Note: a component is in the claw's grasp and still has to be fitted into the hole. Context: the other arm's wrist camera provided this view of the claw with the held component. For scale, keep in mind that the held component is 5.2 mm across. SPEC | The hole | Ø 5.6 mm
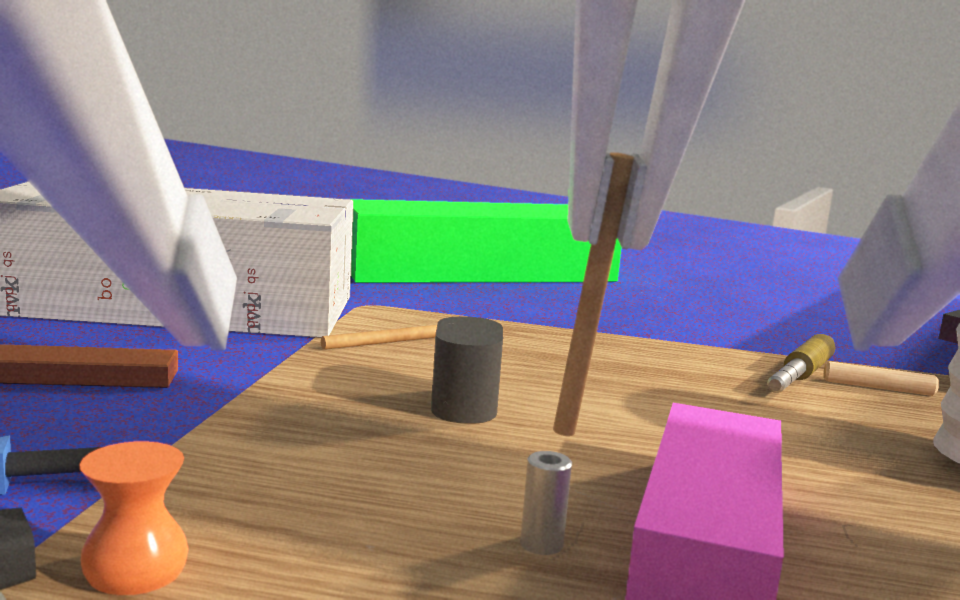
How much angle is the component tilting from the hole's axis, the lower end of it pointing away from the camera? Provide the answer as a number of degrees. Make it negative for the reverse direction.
+5.0
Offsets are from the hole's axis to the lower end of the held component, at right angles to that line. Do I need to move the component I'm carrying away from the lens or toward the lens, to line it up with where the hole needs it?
I need to move it away from the lens.
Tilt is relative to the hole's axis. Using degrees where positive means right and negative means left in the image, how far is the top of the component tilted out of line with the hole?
5.5°
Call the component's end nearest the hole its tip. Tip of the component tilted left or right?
Left
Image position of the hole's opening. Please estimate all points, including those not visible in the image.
(549,459)
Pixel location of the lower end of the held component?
(563,430)
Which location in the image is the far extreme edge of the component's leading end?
(564,425)
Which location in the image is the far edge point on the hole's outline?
(550,454)
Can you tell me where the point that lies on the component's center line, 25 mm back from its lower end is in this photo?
(584,331)
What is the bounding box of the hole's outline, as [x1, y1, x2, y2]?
[538, 454, 561, 464]
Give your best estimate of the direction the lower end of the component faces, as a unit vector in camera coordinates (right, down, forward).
[-0.15, 0.93, 0.34]
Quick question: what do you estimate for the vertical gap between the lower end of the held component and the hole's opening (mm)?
8
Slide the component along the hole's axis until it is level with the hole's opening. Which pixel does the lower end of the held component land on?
(560,464)
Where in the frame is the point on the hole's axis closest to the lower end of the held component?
(553,426)
